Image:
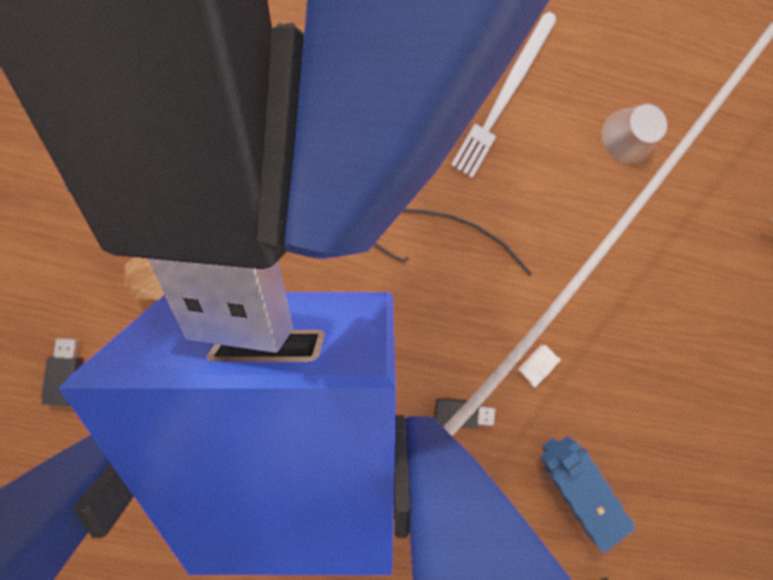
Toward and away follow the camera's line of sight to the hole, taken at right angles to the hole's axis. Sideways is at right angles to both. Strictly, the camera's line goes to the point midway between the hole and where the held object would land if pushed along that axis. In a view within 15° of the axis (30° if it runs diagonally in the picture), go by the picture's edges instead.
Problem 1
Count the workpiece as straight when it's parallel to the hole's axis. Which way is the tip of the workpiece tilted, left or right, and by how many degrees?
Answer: Right, 2.5 degrees
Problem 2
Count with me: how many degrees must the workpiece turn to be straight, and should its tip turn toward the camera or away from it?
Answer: 2.8 degrees, toward the camera.
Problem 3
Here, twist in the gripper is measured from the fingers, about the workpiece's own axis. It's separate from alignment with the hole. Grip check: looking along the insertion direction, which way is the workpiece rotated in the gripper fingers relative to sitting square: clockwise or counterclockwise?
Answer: Counterclockwise
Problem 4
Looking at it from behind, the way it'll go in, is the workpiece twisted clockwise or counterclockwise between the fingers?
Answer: counterclockwise
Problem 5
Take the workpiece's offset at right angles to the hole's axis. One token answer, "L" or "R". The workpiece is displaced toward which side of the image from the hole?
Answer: L
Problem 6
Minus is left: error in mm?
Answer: -2.8 mm
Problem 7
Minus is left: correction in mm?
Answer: 2.8 mm
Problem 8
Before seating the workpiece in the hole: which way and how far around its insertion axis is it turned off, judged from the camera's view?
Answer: clockwise 11.6°
